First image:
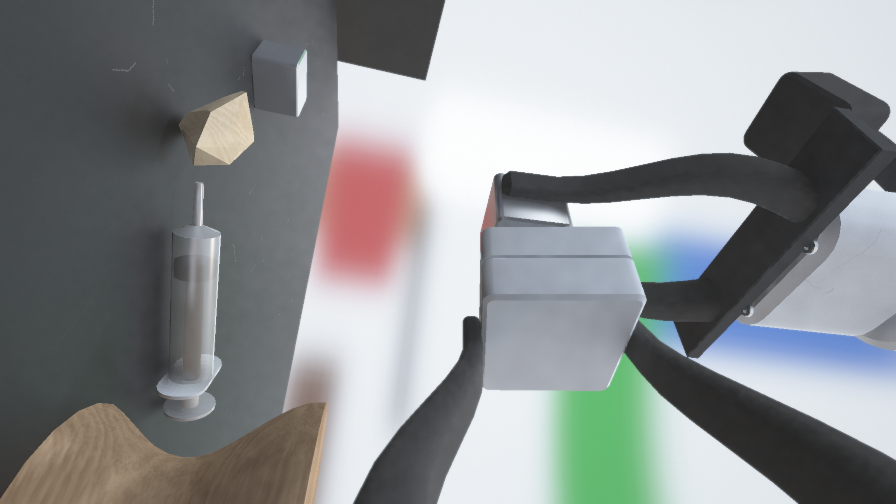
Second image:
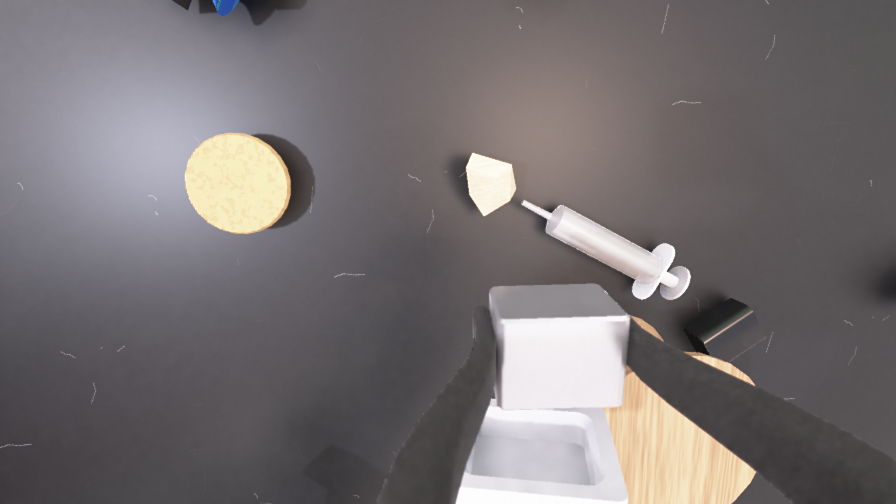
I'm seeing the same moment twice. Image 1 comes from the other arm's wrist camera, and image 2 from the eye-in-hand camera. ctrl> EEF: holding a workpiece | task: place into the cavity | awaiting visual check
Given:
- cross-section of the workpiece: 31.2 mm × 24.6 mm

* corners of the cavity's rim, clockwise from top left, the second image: (476, 409), (584, 416), (597, 480), (465, 469)
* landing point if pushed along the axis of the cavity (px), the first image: (529, 293)
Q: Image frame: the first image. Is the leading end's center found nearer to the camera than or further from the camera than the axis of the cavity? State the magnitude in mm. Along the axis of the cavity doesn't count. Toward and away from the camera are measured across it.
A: 4.4 mm further
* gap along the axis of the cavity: 15.7 mm
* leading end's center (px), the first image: (524, 256)
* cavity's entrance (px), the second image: (530, 440)
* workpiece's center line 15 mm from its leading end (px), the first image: (521, 226)
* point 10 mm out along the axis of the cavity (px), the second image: (530, 408)
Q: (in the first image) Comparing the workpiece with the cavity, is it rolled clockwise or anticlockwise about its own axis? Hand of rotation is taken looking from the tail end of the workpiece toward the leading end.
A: anticlockwise
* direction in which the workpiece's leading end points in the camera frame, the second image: [0.03, 0.96, 0.28]
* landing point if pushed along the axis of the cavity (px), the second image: (548, 433)
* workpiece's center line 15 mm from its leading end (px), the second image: (552, 332)
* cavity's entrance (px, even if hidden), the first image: (543, 282)
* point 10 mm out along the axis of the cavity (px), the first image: (539, 258)
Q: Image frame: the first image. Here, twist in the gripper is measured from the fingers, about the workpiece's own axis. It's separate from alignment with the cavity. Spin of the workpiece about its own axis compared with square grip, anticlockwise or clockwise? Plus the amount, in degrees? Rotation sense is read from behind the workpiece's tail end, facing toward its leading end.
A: 0 deg
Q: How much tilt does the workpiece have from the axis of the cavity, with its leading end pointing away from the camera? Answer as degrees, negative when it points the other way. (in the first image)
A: 0
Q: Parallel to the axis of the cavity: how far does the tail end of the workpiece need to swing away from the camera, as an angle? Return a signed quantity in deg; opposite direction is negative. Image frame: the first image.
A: 0
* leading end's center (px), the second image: (550, 383)
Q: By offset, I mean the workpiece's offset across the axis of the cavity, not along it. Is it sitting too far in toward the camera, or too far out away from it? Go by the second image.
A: Too far out away from it
